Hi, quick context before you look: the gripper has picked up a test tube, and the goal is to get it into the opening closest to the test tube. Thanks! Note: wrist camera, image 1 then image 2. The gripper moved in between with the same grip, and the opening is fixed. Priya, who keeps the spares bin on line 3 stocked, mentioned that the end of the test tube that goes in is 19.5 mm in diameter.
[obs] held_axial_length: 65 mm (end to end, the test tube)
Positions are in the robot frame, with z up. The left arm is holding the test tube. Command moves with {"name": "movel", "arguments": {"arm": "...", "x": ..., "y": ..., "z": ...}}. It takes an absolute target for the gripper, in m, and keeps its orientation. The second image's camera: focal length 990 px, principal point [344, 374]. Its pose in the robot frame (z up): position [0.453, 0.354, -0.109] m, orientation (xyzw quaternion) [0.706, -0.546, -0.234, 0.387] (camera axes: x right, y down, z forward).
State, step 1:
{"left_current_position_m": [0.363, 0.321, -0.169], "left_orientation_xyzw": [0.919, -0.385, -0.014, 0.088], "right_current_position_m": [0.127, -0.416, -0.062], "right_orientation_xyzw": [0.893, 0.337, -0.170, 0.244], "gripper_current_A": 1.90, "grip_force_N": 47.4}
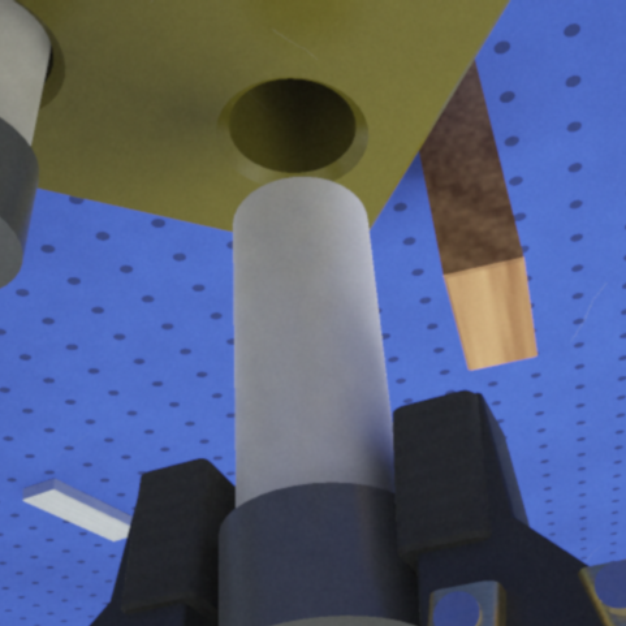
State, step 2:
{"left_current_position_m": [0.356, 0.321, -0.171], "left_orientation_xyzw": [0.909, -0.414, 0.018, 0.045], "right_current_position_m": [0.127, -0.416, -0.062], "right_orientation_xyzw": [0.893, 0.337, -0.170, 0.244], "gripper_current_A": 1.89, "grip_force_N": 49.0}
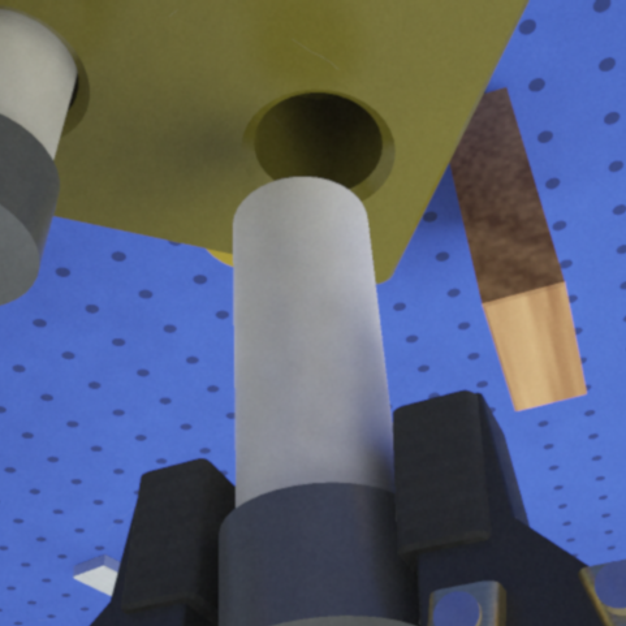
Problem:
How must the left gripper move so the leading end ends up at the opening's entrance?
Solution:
{"name": "movel", "arguments": {"arm": "left", "x": 0.352, "y": 0.315, "z": -0.192}}
